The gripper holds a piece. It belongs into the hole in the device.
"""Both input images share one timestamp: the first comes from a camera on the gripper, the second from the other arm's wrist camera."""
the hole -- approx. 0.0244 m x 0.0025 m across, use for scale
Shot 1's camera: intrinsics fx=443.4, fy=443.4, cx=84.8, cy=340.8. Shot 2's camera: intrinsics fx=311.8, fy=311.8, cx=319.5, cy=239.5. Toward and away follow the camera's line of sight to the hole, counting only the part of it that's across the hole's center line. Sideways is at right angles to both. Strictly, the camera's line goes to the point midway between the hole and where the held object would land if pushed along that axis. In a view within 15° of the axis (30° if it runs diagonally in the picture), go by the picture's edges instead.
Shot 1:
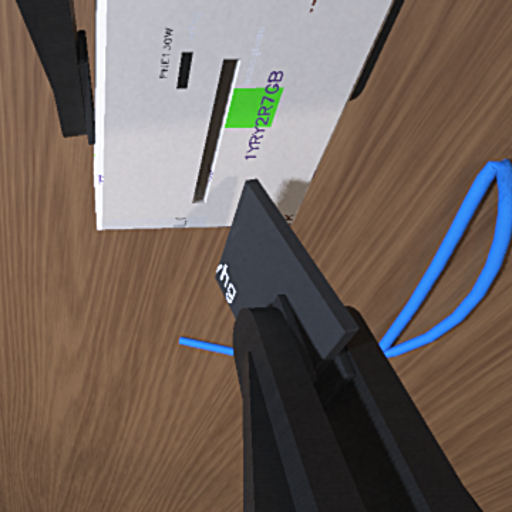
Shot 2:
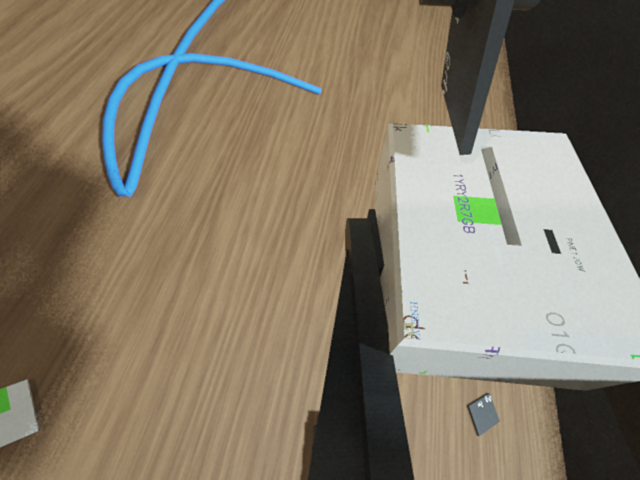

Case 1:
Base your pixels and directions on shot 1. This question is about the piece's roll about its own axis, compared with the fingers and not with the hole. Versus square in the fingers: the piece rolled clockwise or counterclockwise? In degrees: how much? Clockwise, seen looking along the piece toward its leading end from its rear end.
1° counterclockwise
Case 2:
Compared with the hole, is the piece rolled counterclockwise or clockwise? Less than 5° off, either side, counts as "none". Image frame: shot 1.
none
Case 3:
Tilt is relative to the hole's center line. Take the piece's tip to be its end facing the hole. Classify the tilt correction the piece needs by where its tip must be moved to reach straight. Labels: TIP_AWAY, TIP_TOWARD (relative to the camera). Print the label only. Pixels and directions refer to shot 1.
TIP_AWAY
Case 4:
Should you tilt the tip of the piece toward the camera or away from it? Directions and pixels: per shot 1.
away
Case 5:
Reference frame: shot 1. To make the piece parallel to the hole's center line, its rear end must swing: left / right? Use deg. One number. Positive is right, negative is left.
-8
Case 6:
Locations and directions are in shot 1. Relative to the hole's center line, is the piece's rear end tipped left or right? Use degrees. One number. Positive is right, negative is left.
8
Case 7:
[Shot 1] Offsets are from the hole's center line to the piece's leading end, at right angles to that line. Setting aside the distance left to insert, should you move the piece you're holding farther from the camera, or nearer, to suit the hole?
Nearer
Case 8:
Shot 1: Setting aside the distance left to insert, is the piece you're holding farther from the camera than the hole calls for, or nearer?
Farther
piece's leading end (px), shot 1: x=233, y=233
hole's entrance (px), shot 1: x=213, y=141
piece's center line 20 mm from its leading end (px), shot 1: x=279, y=314
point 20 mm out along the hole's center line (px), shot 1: x=240, y=221
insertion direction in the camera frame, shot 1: [-0.02, -0.81, 0.58]
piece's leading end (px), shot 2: x=454, y=117
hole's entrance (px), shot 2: x=498, y=190
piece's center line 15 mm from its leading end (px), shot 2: x=469, y=39
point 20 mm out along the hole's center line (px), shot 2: x=571, y=89
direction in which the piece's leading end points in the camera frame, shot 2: [0.17, 0.57, 0.81]
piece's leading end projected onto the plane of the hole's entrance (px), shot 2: x=449, y=129
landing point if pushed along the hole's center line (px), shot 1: x=229, y=222
